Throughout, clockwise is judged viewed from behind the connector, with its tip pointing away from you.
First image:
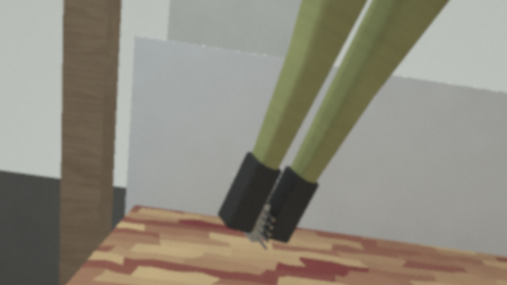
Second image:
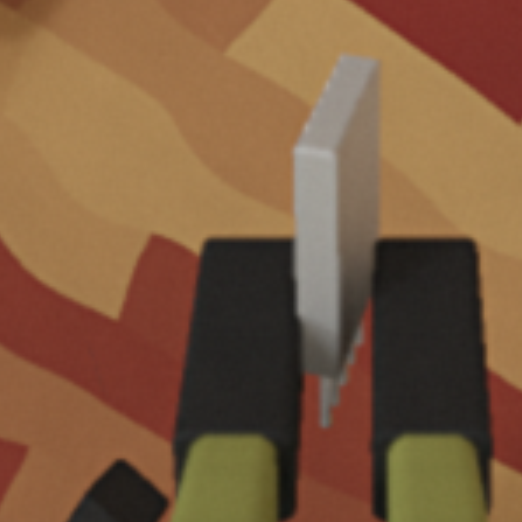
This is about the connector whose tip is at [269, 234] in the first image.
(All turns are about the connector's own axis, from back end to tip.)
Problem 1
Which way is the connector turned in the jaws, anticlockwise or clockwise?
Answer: Clockwise
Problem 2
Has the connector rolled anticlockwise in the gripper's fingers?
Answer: No
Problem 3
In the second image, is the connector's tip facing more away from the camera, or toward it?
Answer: Away
